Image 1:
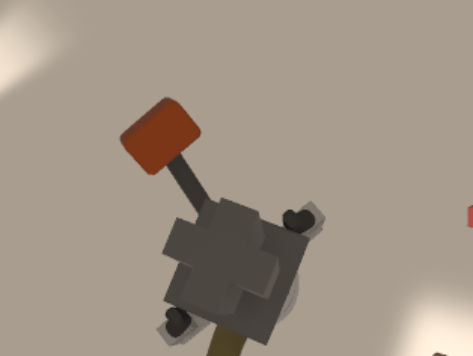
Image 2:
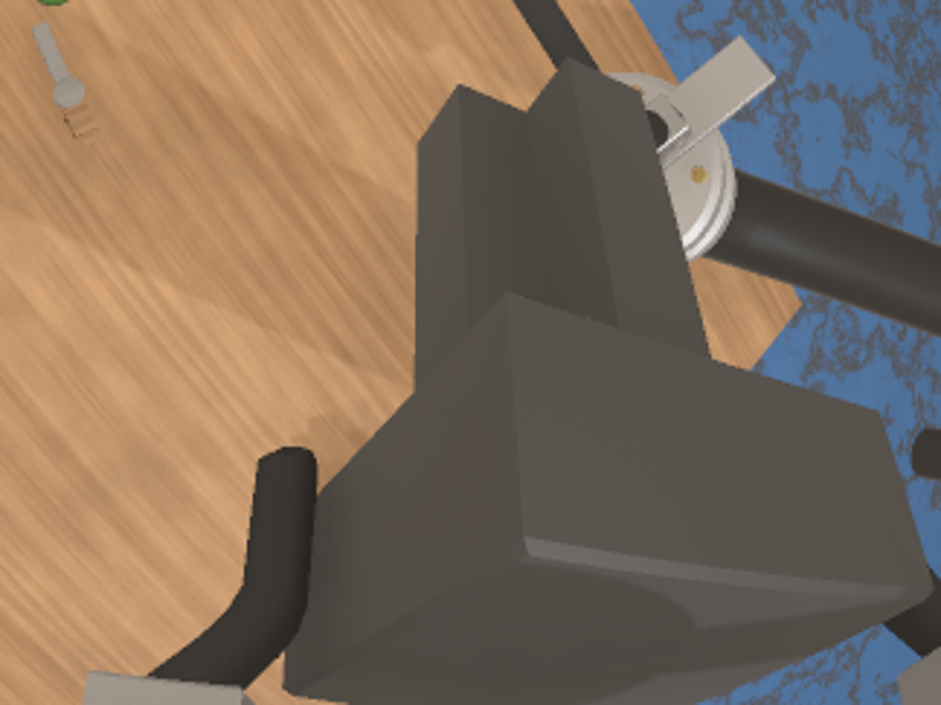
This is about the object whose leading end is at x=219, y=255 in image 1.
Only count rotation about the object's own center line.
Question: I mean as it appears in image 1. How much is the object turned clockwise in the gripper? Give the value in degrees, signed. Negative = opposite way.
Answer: -28

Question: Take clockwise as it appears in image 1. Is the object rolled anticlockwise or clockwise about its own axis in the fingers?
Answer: Anticlockwise

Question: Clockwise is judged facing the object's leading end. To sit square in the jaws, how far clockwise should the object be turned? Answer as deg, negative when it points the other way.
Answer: +28

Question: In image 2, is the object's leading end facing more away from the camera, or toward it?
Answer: Away
